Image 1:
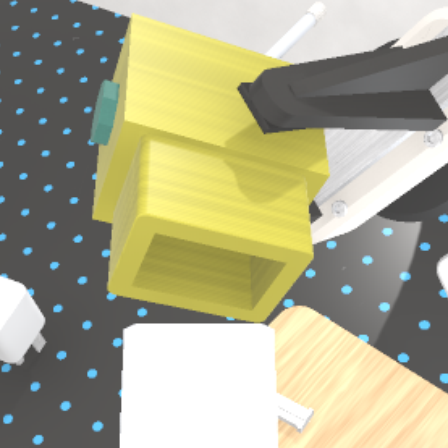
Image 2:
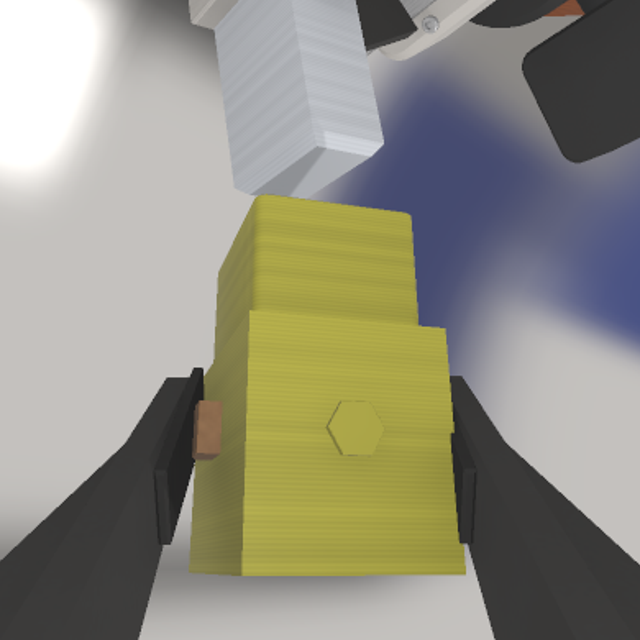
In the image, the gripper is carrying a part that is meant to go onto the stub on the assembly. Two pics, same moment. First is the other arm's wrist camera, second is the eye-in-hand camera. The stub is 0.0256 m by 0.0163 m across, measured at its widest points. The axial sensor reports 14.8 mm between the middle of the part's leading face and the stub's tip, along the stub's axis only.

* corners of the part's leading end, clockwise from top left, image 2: [257, 191], [415, 212], [342, 287], [216, 274]
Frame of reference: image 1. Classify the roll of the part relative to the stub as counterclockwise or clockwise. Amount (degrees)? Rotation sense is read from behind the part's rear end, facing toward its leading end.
counterclockwise, 19°
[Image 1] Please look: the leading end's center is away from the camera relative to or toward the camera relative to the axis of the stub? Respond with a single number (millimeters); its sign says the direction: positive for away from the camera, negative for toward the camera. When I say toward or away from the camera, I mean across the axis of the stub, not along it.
+4.4
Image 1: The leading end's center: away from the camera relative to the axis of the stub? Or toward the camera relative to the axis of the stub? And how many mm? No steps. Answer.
away, 4.4 mm
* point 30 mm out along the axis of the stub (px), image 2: [333, 334]
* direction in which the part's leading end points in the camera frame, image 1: [0.00, 0.87, -0.50]
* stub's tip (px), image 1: [198, 336]
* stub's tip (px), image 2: [308, 176]
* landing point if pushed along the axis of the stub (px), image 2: [294, 169]
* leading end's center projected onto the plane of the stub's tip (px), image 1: [207, 345]
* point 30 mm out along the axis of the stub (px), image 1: [198, 195]
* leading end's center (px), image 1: [207, 274]
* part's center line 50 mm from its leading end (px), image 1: [205, 100]
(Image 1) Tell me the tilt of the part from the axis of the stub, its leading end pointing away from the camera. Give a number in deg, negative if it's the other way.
-10
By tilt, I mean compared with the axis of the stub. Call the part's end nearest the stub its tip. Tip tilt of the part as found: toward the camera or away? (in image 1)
As found, the tip is tilted 10° toward the camera.
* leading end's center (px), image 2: [306, 246]
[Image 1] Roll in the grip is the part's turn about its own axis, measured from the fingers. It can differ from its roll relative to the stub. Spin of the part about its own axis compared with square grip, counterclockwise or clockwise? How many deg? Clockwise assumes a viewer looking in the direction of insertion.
clockwise, 17°
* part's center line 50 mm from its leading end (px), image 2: [307, 559]
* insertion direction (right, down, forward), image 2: [-0.14, -0.94, 0.31]
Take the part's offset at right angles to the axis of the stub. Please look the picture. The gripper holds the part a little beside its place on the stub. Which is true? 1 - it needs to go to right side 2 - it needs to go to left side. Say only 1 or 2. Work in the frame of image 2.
1
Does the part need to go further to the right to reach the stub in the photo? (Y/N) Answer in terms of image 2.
Y
